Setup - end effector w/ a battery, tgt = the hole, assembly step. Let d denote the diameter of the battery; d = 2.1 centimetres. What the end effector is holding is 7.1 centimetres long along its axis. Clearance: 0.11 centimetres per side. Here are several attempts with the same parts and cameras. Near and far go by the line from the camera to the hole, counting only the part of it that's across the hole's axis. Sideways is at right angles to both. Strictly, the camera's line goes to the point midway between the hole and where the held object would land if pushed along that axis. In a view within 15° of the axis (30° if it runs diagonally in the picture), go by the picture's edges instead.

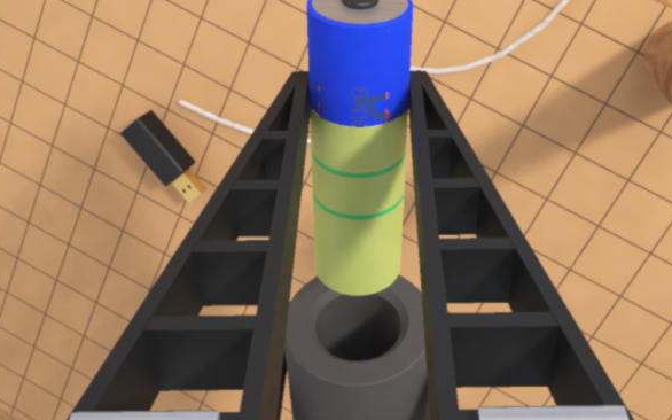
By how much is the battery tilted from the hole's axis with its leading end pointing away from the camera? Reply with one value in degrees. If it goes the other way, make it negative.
-2

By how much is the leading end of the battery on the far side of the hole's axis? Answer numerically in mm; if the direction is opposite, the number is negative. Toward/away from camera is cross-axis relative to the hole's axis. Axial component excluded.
-4

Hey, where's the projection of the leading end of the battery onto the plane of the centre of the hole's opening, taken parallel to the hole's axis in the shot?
(359, 332)

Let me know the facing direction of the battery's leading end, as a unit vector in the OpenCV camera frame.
[-0.02, 0.85, 0.52]

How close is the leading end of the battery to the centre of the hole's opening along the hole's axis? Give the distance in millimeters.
25 mm

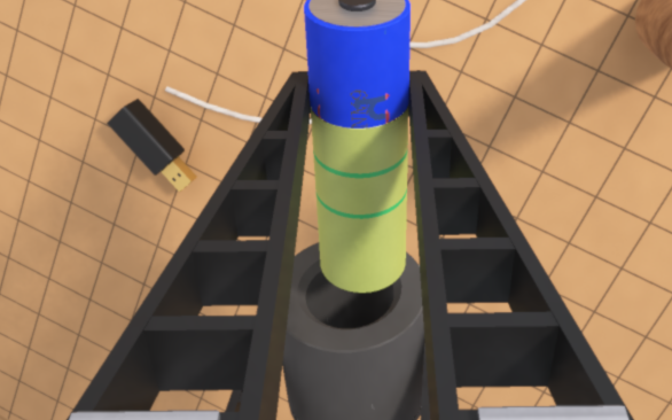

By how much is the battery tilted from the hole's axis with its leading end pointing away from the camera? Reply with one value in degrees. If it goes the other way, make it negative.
1

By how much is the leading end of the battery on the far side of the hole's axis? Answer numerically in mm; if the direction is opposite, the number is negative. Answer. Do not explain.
-4

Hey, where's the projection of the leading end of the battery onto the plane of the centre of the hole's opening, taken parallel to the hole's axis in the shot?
(365, 298)

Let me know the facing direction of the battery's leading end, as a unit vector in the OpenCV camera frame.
[0.00, 0.84, 0.54]

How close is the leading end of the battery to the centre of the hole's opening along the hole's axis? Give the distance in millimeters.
13 mm

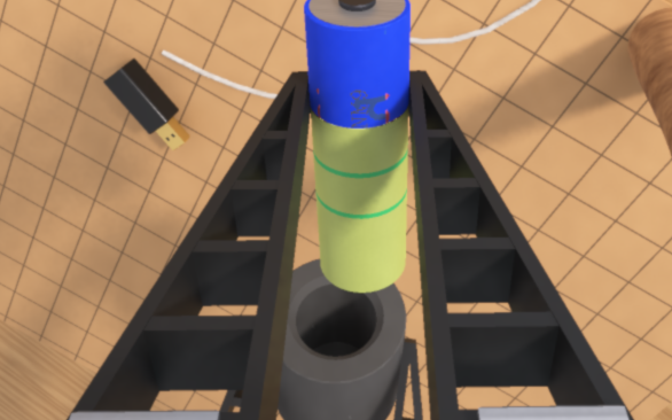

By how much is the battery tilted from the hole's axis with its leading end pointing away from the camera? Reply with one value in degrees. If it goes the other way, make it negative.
-10

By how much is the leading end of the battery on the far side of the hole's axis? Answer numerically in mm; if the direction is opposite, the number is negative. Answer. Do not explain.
-6

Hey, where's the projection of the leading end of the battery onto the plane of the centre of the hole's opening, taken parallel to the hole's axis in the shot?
(359, 335)

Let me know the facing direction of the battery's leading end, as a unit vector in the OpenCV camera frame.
[0.00, 0.84, 0.54]

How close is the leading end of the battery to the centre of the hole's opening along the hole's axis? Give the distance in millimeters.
36 mm

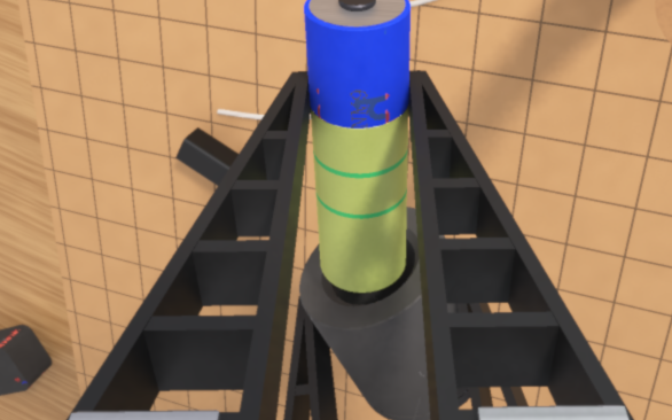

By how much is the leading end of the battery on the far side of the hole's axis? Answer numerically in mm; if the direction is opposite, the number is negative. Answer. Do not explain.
-4

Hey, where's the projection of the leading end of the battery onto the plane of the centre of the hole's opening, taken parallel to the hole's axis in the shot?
(371, 275)

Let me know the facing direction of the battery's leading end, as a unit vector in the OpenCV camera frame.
[0.00, 0.84, 0.54]

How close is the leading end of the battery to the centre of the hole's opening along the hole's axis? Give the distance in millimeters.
6 mm

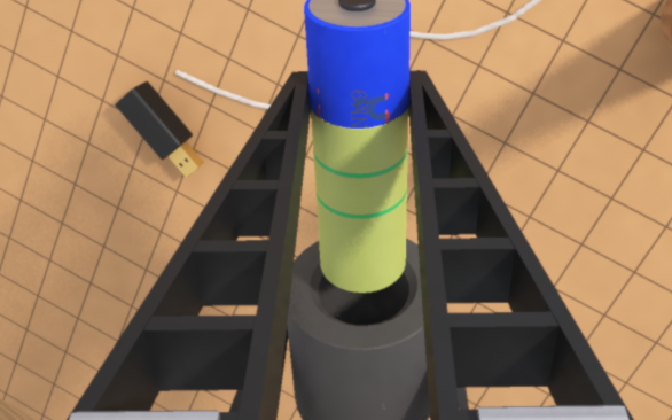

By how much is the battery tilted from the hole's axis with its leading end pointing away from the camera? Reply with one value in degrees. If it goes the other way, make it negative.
0

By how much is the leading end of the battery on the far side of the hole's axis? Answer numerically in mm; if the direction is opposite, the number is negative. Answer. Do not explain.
0

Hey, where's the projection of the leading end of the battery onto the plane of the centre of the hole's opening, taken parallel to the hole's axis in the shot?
(363, 283)

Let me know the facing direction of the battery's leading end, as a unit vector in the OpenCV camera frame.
[0.00, 0.84, 0.54]

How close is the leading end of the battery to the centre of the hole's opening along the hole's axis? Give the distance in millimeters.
8 mm

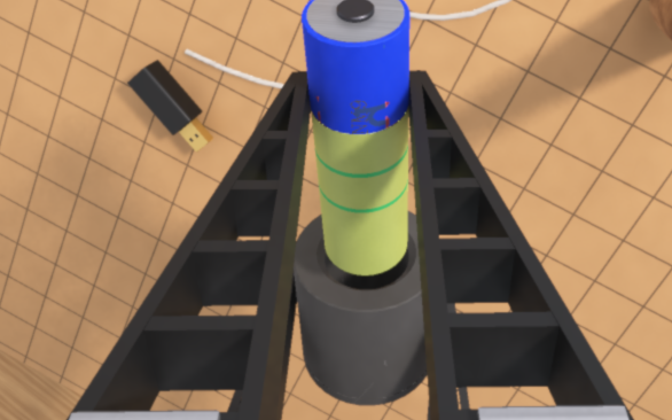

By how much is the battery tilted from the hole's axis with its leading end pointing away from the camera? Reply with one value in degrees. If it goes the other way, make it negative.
5

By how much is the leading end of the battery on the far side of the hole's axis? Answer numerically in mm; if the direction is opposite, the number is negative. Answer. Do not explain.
-8

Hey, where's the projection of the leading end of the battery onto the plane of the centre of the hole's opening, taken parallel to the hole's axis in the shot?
(366, 275)

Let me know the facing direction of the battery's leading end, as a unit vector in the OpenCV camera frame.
[0.02, 0.76, 0.65]

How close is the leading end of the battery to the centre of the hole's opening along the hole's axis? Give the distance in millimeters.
12 mm

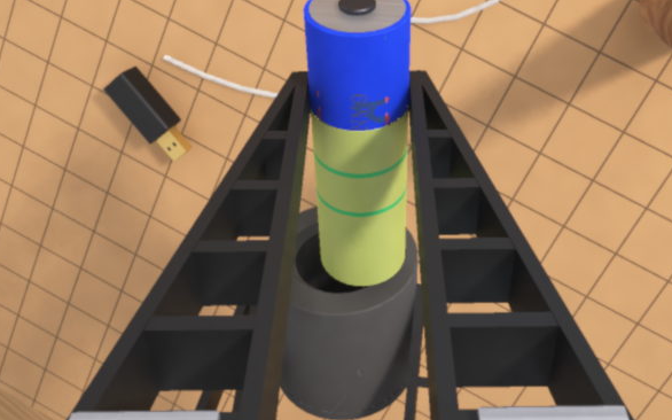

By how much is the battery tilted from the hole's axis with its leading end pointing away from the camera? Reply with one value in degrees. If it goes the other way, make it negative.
3

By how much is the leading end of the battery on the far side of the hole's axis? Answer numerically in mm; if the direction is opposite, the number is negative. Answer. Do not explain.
-5

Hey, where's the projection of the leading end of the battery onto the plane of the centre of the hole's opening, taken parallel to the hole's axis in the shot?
(363, 265)

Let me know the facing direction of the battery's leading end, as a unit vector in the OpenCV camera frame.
[0.00, 0.81, 0.59]

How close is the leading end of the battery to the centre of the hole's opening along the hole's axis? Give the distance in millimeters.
4 mm

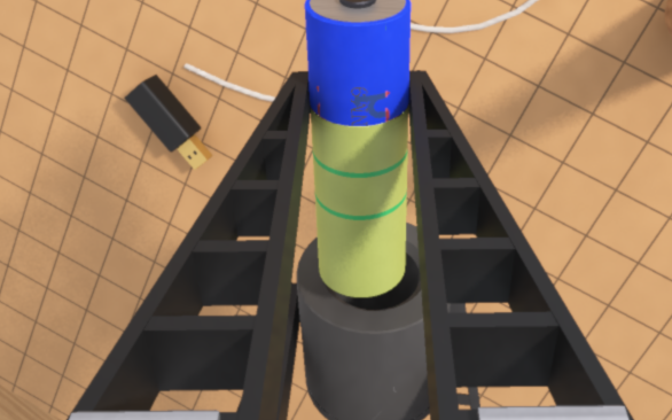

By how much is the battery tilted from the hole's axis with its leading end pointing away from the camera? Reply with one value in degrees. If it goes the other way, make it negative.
-2

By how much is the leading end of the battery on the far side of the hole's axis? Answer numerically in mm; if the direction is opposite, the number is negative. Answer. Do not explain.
-6

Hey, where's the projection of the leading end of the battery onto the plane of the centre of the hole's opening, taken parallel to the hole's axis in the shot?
(362, 288)

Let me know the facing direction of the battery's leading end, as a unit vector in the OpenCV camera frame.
[0.00, 0.86, 0.51]

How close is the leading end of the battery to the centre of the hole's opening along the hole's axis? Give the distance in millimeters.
8 mm
